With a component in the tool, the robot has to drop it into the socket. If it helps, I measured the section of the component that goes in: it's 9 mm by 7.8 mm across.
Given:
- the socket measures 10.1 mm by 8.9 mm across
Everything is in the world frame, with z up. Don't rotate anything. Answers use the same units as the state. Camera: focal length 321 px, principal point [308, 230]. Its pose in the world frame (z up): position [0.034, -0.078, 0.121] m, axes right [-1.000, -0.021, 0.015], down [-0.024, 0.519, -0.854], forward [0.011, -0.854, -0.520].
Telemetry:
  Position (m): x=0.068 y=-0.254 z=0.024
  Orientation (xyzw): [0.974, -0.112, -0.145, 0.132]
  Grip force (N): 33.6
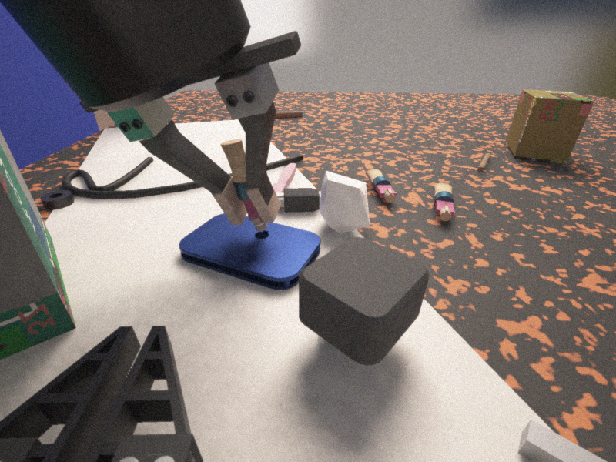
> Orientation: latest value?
[0.974, -0.112, -0.145, 0.132]
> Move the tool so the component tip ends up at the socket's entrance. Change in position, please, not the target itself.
x=0.001 y=-0.002 z=-0.006
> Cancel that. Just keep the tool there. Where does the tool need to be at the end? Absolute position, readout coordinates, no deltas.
x=0.068 y=-0.254 z=0.024
